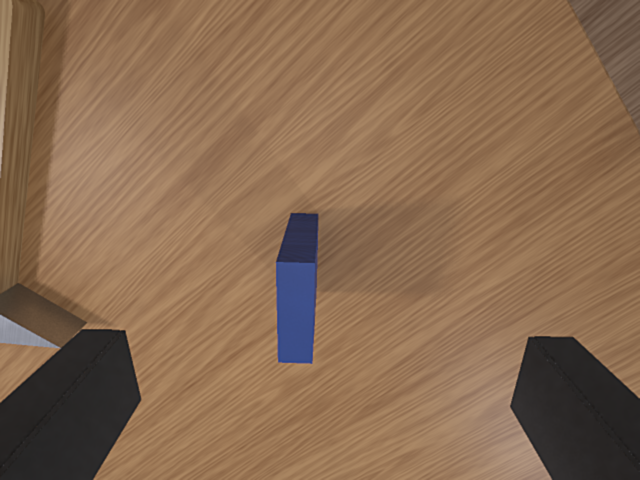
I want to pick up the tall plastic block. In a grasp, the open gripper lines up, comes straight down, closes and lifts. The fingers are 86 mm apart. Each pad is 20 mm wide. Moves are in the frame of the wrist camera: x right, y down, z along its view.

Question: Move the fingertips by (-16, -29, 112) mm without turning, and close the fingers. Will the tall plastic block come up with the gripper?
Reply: Yes.
